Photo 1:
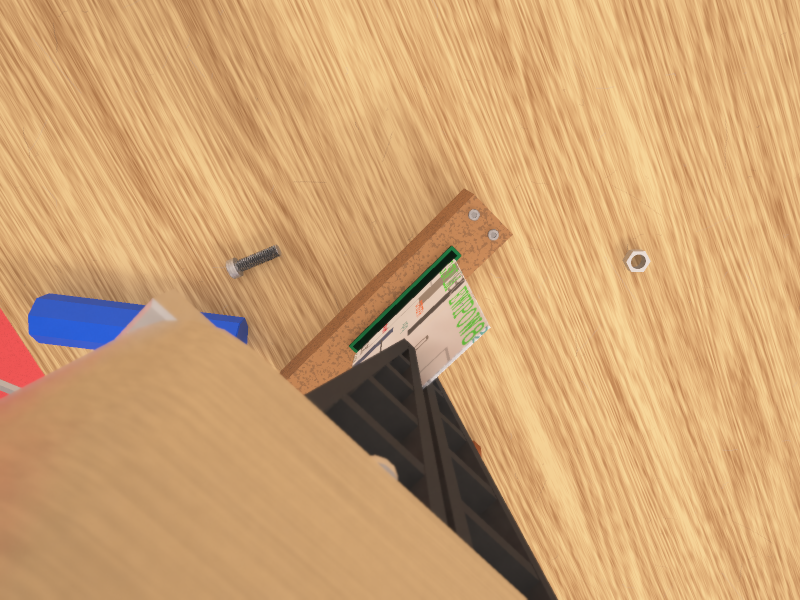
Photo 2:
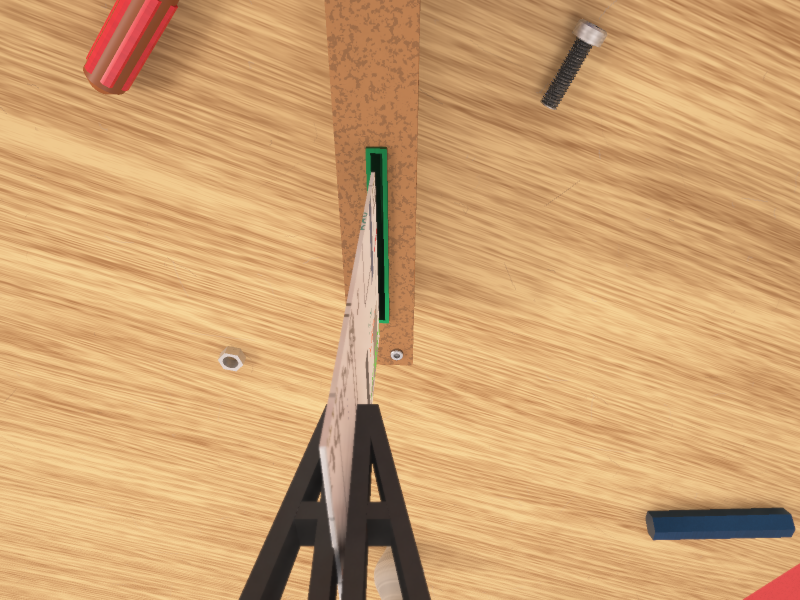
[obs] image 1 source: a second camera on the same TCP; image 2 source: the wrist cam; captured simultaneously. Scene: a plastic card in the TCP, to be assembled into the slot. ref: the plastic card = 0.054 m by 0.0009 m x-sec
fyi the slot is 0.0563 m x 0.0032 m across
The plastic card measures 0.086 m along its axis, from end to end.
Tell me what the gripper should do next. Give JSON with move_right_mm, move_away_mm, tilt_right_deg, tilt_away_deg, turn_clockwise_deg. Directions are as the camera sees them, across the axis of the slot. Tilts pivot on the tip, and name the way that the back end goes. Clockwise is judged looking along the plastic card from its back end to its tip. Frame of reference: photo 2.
{"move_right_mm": 0.1, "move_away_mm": 0.0, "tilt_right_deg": 0, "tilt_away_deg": -1, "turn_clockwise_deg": 0}
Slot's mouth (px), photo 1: x=404, y=302
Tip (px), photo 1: x=404, y=308
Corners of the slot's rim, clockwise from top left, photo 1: x=352, y=346, x=451, y=250, x=457, y=255, x=358, y=351
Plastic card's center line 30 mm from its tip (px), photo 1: x=404, y=332
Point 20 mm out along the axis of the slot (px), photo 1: x=403, y=316
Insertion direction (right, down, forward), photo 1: [0.01, -0.25, 0.97]
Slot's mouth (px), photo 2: x=378, y=245
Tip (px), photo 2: x=375, y=262
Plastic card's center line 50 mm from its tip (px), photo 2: x=358, y=391
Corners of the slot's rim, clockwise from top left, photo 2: x=370, y=153, x=382, y=153, x=385, y=320, x=375, y=320
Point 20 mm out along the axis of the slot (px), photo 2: x=373, y=283
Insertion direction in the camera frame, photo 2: [0.04, -0.59, 0.81]
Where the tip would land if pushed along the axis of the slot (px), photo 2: x=378, y=245
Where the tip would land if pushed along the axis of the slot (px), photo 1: x=404, y=302
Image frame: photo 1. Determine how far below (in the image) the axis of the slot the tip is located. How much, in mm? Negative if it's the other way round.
+0.1
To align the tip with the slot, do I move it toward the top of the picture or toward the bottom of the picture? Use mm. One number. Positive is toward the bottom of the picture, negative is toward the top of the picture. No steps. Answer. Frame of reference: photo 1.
-0.1
